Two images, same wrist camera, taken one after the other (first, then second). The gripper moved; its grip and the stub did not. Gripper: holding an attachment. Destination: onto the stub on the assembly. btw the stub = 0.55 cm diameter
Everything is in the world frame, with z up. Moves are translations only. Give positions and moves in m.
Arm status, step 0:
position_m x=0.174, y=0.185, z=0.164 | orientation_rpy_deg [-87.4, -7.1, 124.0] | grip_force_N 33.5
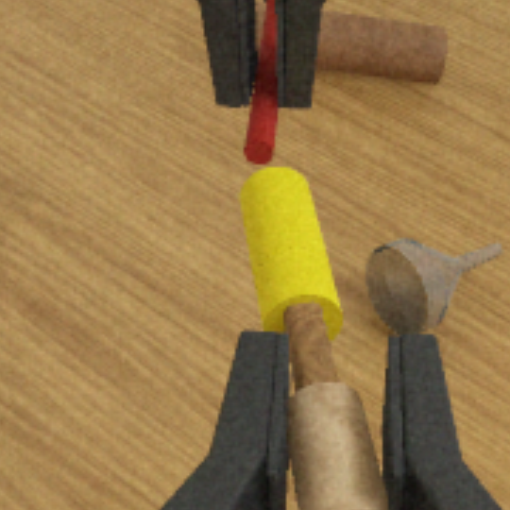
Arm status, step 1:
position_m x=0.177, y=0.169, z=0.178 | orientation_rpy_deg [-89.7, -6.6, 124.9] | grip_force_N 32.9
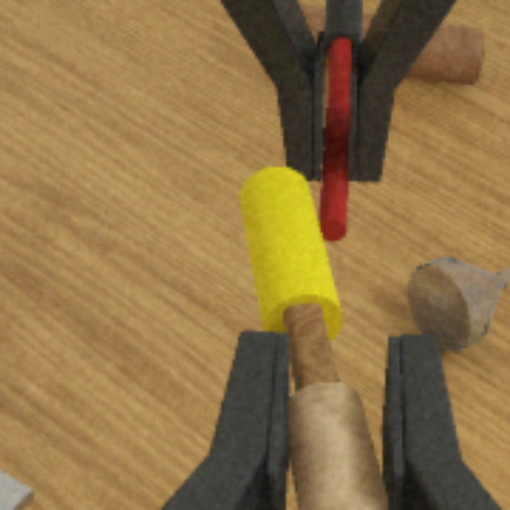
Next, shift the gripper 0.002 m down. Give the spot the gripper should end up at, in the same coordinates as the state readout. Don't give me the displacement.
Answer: x=0.177, y=0.169, z=0.176
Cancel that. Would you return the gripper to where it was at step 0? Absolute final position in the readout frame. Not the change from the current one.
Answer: x=0.174, y=0.185, z=0.164
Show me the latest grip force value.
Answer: 32.9 N
